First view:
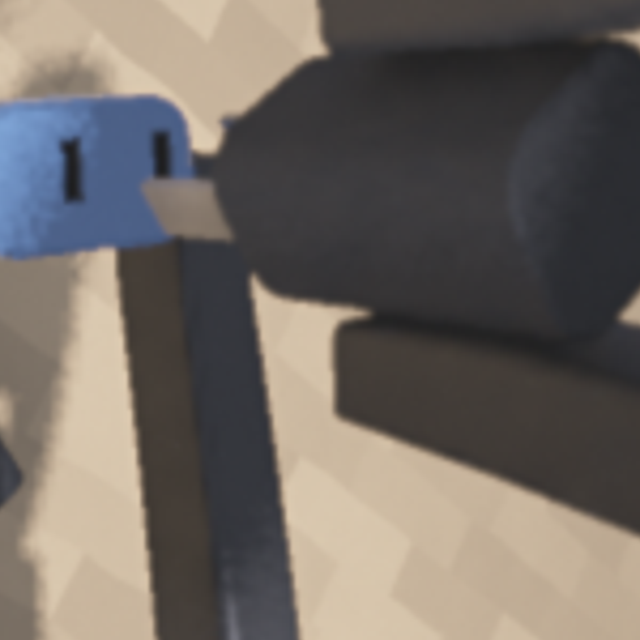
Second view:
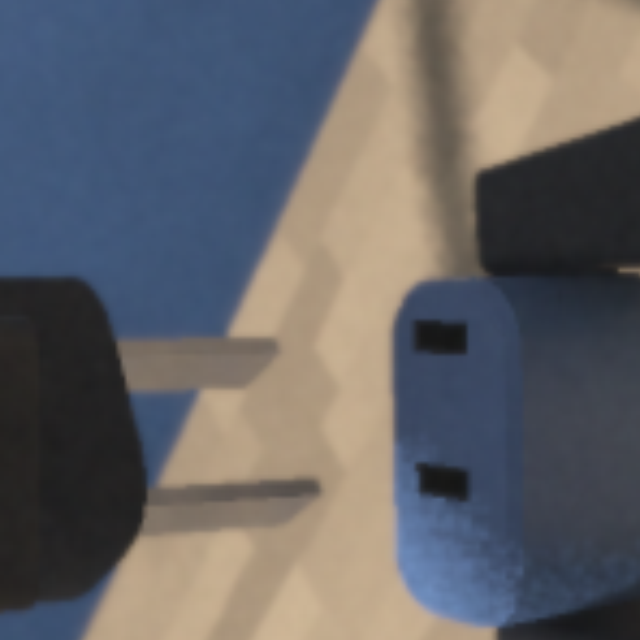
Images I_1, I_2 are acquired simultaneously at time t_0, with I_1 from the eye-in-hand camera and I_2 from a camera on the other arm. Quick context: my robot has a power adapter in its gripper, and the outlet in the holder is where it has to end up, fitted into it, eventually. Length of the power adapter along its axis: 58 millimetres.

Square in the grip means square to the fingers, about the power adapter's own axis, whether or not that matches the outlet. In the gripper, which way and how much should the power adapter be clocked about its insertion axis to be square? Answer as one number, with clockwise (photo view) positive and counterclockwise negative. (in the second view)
30°

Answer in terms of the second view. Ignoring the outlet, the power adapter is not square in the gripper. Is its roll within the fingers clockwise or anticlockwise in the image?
Anticlockwise

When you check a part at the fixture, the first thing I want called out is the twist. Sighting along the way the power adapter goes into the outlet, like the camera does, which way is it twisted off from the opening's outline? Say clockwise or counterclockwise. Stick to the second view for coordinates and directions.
counterclockwise

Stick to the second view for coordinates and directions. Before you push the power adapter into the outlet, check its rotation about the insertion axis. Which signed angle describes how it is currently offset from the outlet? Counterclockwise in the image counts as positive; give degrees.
+30°

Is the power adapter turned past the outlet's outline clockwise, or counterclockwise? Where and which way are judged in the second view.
counterclockwise

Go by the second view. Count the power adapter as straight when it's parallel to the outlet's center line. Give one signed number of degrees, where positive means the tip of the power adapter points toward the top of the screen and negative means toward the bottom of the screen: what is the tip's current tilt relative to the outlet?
-2
